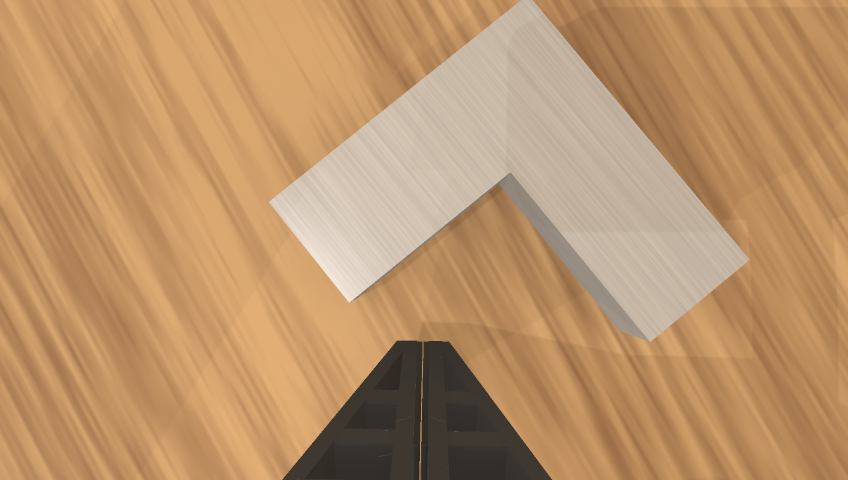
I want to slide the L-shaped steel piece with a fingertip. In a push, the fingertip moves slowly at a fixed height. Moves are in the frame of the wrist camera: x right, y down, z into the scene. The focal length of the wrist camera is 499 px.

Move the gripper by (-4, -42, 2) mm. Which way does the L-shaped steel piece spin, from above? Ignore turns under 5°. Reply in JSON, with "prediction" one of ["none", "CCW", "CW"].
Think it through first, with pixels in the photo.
The push goes from (422, 371) to (403, 178).
In the photo, it goes mostly up.
The center of mass is at (507, 180).
The push's line passes left of the center of mass.
Pushing up, left of the center of mass, turns it clockwise.
Answer: {"prediction": "CW"}

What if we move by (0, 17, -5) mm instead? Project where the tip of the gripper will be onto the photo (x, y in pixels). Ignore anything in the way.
(422, 460)

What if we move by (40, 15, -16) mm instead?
(641, 474)
